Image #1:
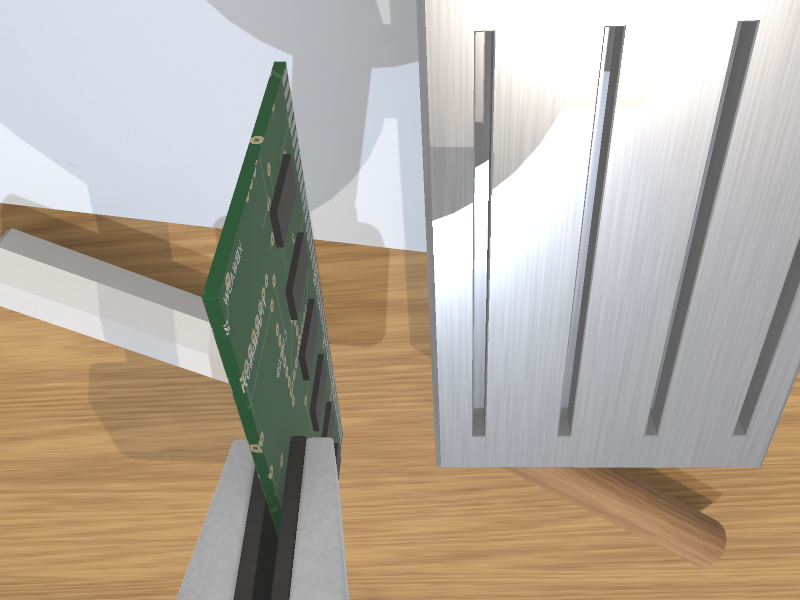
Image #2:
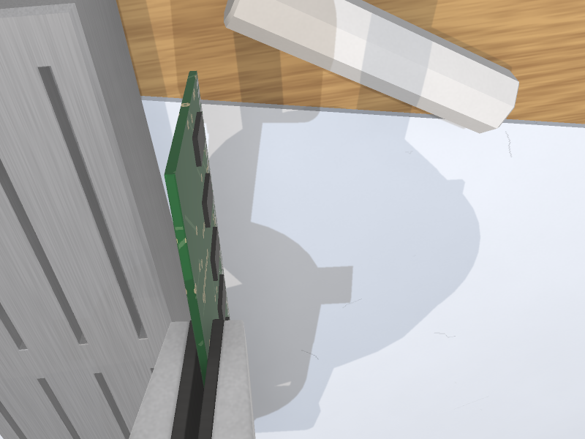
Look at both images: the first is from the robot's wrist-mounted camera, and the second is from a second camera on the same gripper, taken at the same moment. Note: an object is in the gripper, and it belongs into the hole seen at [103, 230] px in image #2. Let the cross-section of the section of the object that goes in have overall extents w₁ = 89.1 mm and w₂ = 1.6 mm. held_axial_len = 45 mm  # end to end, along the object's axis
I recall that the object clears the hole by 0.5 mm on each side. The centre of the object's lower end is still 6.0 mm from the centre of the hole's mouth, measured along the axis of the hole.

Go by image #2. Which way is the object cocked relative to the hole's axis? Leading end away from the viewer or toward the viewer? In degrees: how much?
away, 6 degrees

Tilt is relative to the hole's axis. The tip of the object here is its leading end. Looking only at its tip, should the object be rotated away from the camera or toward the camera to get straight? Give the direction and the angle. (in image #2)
Toward the camera, 6°

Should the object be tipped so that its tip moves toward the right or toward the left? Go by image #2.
Its tip should move toward the left.

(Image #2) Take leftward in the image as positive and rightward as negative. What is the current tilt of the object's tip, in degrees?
-2°

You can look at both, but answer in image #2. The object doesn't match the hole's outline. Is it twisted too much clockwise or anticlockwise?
clockwise

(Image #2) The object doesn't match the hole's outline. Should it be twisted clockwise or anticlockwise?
anticlockwise
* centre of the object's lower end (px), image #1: (316, 290)
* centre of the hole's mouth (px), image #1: (481, 276)
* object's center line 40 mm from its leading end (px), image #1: (283, 492)
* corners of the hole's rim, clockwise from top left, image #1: (475, 41), (493, 40), (484, 432), (473, 433)
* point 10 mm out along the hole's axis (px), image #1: (483, 312)
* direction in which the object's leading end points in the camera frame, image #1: [0.05, -0.72, 0.69]
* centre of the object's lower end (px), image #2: (216, 242)
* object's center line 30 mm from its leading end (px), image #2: (210, 326)
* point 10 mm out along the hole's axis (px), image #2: (95, 257)
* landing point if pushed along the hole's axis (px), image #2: (217, 226)
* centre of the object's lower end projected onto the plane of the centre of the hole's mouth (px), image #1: (321, 269)

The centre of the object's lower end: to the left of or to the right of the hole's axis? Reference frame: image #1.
left

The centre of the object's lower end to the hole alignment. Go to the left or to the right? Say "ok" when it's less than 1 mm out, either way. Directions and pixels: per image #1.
right
